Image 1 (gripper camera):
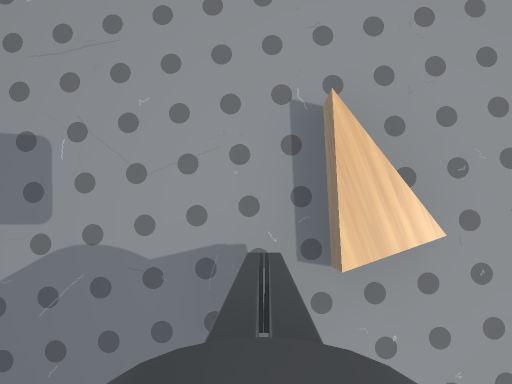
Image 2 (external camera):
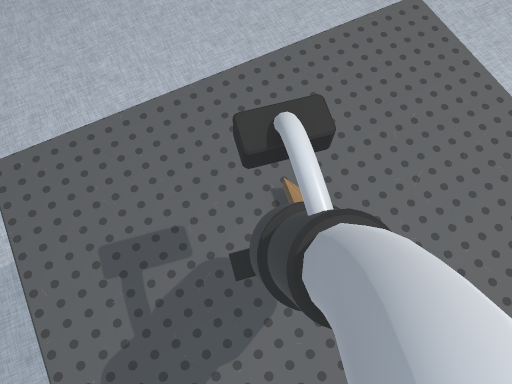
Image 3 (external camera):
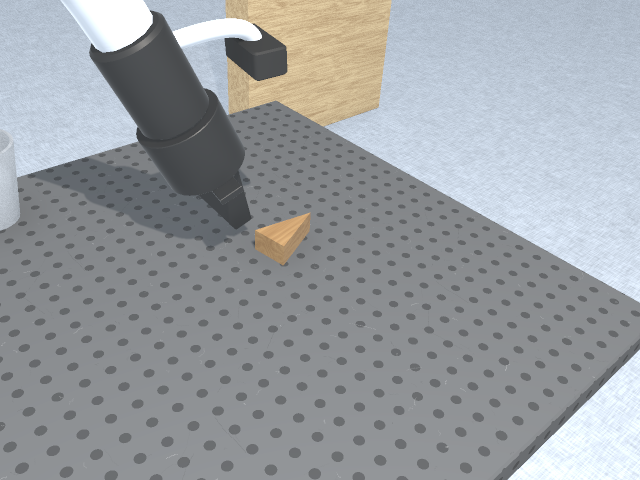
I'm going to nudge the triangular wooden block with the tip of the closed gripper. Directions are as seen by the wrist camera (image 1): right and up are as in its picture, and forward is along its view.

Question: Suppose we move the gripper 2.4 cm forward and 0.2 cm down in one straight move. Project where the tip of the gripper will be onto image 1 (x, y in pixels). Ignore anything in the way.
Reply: (264, 268)

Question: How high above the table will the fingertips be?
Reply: -0.8 cm

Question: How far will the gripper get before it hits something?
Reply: About 1.3 cm
